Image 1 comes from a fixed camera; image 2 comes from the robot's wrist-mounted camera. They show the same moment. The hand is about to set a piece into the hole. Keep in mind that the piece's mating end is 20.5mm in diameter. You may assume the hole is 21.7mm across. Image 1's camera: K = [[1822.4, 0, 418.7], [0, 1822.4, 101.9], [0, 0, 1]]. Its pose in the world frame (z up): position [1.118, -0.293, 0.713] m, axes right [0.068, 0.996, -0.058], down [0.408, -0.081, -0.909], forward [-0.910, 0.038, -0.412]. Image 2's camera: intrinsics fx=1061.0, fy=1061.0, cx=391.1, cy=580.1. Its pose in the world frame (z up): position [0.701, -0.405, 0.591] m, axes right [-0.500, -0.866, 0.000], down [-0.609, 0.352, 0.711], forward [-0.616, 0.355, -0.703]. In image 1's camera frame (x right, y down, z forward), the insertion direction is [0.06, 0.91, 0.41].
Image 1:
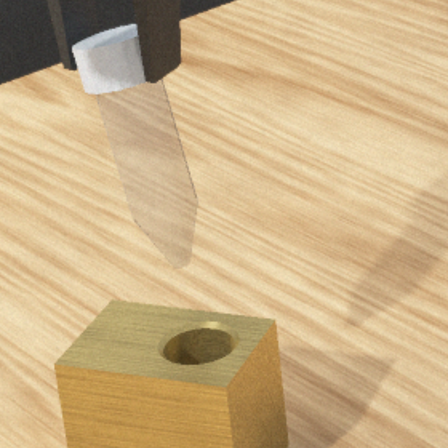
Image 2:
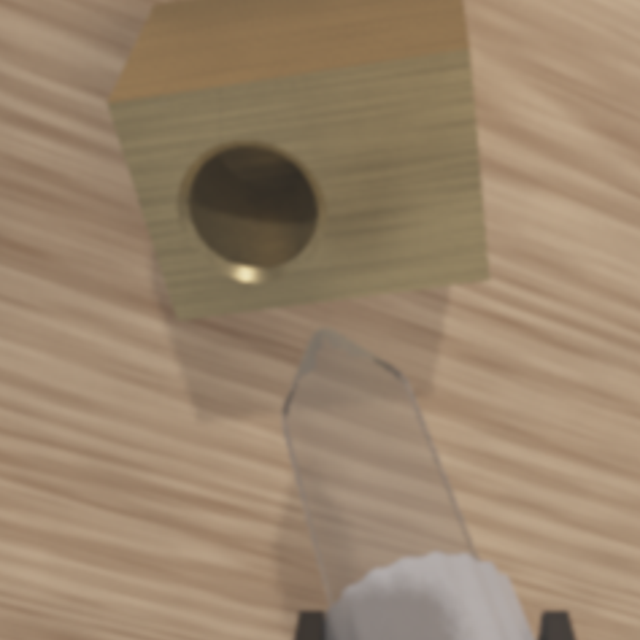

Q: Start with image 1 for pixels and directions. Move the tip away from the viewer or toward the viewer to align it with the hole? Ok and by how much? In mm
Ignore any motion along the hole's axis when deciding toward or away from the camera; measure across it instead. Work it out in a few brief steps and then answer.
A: Image 1: tip at x=182, y=265, hole at x=198, y=342
Image 2: tip at x=324, y=341, hole at x=252, y=214
Let g be the gap along the axis, d the offset away from image 1's camera, and s the offset to the right in image 1
s ≈ -2.0 mm
In image 1 it looks 24.1 mm out along the axis: 0.86 g + 0.52 d = 24.1
In image 2 it looks 15.2 mm across the axis (right is positive): 0.79 d - 0.62 s = 15.2
Solving: g = 17.3 mm, d = 17.7 mm
Answer: 17.7 mm toward

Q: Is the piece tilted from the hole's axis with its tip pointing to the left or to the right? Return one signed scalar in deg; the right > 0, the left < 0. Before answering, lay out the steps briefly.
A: Tip at x=182, y=265
50 mm back along its center line: x=136, y=112
If it were straight, that would be at x=163, y=117
The difference has a component of 25.9 px to the left
At about 3.39 px/mm, that's 25.9 / 3.39 = 7.6 mm
Its rear end leans asin(7.6 / 50) = 9° that way, so its tip points to the right
Answer: +9

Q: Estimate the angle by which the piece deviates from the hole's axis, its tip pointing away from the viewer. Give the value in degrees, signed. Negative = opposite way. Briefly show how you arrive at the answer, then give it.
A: If it were straight, the piece would be seen about 61° from end-on
It's seen about 73° from end-on
Its rear end leans 73 - 61 = 12° away from the viewer, so its tip points toward the viewer
Answer: -12
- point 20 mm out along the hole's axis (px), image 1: x=191, y=285
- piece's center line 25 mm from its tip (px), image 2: x=357, y=440
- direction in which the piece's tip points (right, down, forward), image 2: [-0.23, -0.73, 0.64]
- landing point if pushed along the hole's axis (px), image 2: x=329, y=285
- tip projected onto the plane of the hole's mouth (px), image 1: x=188, y=314
